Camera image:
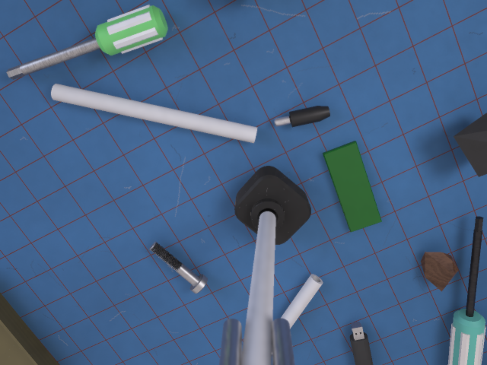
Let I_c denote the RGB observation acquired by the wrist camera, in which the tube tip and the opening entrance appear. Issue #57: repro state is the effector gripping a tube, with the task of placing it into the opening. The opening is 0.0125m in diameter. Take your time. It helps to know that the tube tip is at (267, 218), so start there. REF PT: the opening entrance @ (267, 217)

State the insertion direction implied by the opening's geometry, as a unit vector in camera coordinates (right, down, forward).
[0.02, -0.32, 0.95]

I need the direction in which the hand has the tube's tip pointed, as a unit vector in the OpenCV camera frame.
[0.09, -0.32, 0.94]

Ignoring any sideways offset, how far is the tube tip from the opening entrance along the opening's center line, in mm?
2.0 mm

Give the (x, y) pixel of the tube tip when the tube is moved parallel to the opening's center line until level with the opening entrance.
(267, 217)

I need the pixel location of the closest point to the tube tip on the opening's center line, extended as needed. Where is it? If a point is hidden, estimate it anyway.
(267, 218)

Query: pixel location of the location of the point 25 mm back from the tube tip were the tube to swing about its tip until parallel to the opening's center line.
(269, 235)

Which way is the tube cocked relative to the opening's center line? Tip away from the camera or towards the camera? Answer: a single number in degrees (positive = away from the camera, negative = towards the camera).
1

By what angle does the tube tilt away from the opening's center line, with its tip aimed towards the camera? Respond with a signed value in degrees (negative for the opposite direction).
-1

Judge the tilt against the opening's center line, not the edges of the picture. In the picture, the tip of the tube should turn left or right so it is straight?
left

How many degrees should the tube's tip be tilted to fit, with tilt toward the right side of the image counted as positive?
-4°
